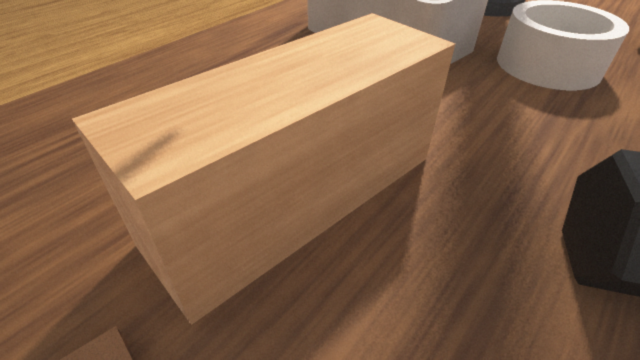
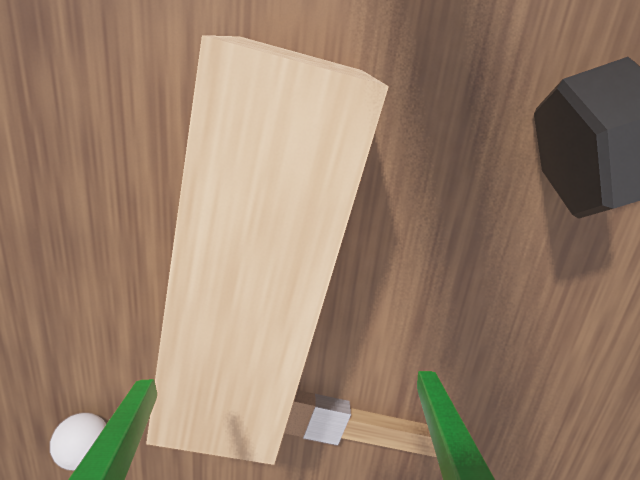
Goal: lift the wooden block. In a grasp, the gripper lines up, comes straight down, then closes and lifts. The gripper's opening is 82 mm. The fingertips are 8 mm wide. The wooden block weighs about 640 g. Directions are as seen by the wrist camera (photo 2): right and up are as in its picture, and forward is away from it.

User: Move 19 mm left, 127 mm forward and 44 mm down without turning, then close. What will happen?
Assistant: A finger hits the wooden block on the way in.

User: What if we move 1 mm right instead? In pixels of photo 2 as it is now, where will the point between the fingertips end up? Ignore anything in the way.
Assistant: [291, 383]

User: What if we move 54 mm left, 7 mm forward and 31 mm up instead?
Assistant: [126, 282]
